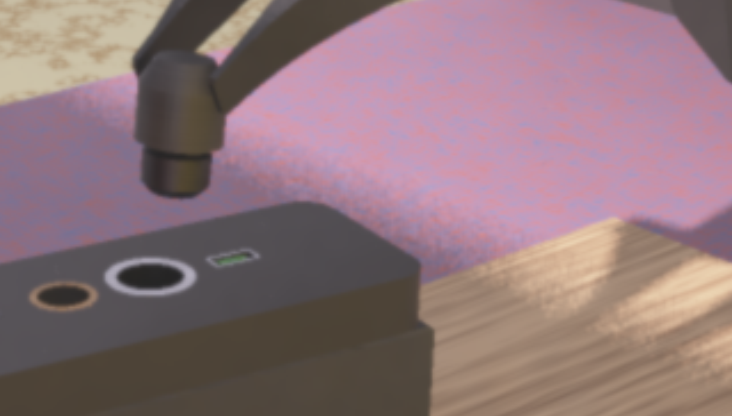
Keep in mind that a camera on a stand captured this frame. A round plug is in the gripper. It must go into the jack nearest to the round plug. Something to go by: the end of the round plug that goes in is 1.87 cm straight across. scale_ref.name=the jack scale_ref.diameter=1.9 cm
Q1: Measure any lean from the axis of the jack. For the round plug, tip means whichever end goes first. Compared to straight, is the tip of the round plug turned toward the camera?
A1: Yes
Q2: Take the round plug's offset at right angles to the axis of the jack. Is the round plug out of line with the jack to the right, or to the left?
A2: right
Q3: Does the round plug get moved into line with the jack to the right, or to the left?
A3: left
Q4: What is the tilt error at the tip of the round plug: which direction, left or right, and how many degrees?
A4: Left, 6°
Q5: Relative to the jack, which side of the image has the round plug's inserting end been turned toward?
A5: Left
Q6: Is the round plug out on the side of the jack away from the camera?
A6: No
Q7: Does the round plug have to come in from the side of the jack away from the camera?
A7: No
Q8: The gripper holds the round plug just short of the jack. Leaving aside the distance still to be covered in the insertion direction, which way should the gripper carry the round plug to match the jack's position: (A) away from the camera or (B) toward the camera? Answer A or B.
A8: A
